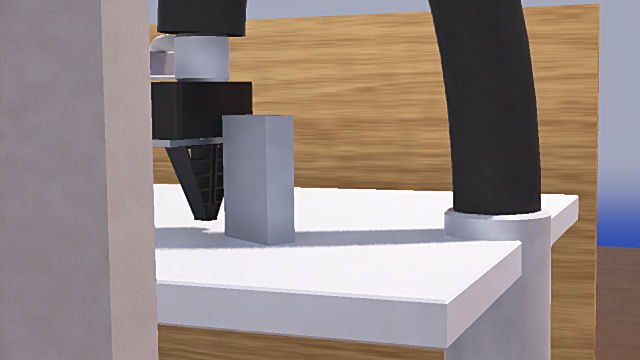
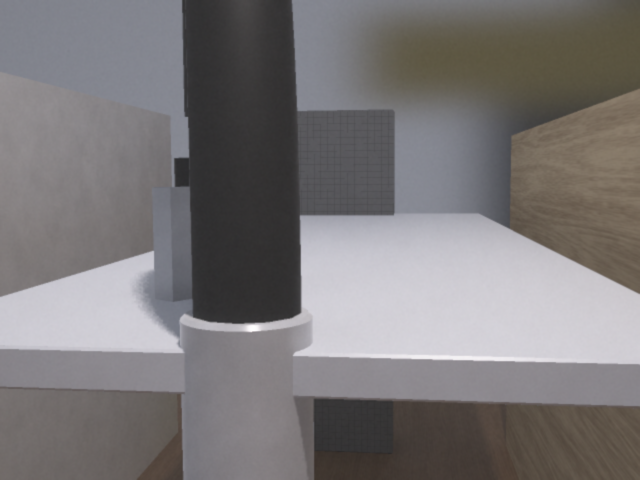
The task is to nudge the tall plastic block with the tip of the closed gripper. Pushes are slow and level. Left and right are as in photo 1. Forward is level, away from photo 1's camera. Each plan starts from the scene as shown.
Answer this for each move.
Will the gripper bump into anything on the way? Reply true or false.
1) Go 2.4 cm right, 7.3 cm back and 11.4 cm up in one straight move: true
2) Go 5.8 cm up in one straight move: false
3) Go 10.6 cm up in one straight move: false
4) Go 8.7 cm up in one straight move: false
